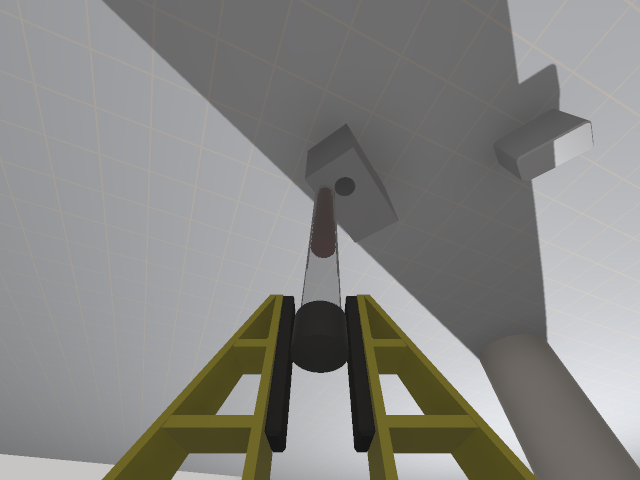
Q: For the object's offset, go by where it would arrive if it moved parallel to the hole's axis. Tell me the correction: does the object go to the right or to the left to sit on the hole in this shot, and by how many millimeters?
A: To the right, 10.0 millimeters

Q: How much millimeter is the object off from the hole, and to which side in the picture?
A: 10.0 mm to the left

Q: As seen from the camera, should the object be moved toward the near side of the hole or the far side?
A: far

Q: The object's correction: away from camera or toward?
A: Away from the camera.

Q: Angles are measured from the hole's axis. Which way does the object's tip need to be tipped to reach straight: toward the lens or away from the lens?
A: Toward the lens, by 8.1°.

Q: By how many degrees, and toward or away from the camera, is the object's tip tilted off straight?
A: 8.1 degrees, away from the camera.
